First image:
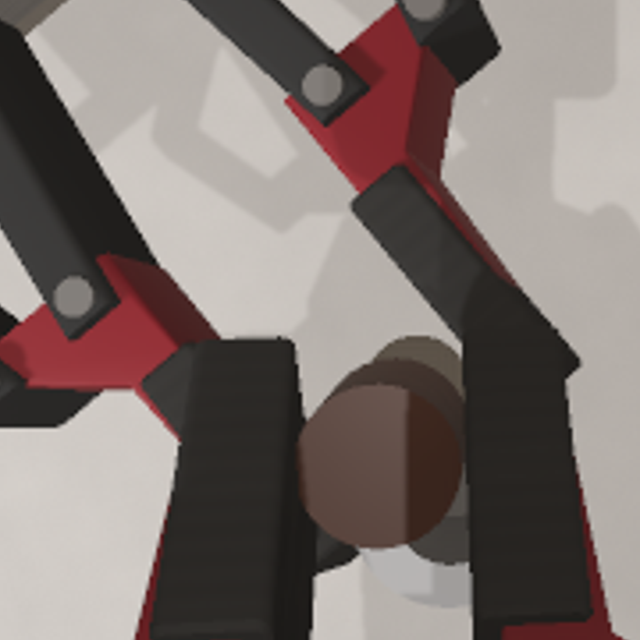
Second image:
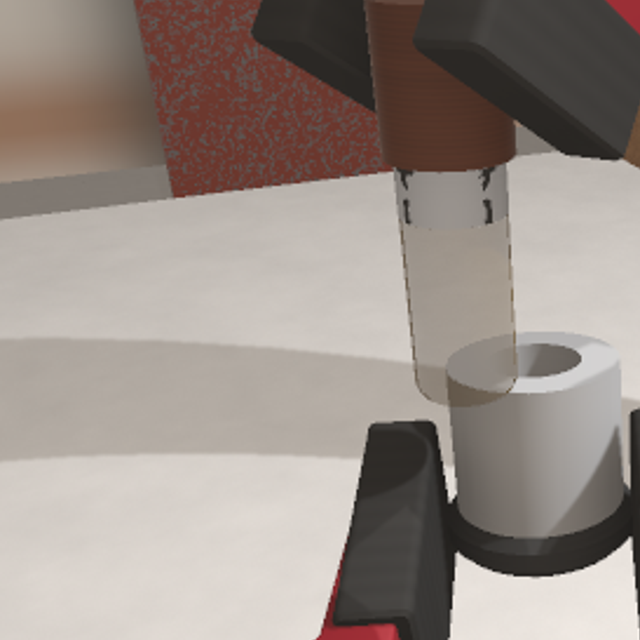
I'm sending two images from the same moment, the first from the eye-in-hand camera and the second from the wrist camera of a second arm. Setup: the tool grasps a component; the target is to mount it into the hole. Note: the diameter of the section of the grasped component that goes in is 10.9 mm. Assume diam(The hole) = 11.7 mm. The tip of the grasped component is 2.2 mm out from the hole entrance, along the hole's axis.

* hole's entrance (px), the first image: (450, 512)
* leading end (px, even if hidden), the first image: (418, 385)
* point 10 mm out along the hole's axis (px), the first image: (451, 541)
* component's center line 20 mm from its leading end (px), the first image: (401, 420)
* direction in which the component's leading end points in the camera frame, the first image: [-0.01, -0.06, 1.00]
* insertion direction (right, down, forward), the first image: [-0.07, -0.11, 0.99]
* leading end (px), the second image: (467, 385)
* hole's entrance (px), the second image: (533, 360)
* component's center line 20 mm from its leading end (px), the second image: (453, 208)
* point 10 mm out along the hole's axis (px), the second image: (529, 281)
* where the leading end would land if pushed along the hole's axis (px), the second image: (469, 404)
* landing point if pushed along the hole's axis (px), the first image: (418, 381)

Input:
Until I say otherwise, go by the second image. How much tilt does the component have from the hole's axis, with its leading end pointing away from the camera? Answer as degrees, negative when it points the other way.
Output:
5

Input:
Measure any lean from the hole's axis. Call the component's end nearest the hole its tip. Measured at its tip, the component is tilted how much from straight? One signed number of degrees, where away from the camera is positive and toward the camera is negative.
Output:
+5°

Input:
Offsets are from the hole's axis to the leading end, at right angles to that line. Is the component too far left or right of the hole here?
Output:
left

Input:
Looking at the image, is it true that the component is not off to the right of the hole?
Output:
Yes

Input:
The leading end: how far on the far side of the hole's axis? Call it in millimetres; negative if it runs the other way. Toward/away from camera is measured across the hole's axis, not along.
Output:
-12.4

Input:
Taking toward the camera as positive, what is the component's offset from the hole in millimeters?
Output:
12.4 mm

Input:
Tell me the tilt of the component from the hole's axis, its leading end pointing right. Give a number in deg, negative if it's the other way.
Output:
0
